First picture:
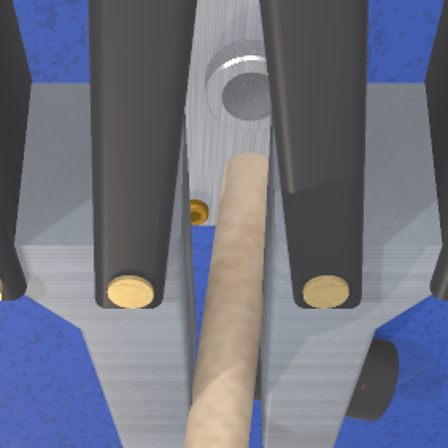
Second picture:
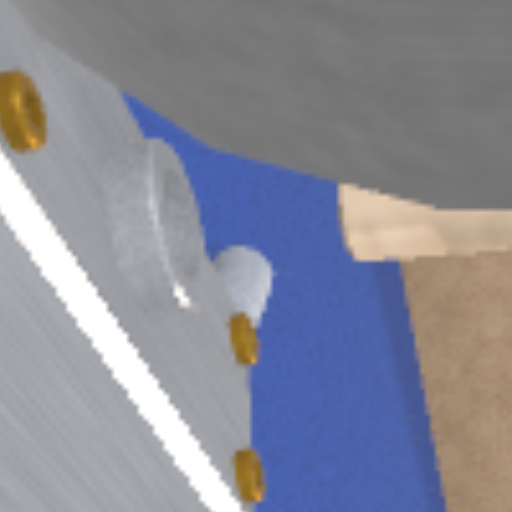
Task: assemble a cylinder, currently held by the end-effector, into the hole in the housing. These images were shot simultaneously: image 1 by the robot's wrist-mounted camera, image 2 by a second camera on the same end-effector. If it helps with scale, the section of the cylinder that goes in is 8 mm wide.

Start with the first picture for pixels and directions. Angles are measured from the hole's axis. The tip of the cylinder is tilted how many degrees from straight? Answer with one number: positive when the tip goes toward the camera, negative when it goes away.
-3°
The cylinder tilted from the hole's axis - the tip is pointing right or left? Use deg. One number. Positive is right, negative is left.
6
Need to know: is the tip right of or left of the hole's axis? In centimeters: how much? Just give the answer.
Left, 0.02 cm
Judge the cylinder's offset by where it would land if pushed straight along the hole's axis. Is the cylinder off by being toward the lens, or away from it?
Away from the lens, 1.5 mm.
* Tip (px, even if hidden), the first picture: (251, 172)
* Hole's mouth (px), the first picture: (251, 97)
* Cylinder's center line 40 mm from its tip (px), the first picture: (222, 399)
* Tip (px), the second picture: (348, 213)
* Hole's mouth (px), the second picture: (181, 224)
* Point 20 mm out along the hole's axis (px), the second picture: (428, 188)
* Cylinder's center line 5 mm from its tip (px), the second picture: (409, 208)
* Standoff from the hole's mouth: 1.31 cm
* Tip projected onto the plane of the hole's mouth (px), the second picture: (187, 236)
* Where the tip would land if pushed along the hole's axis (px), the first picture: (250, 105)
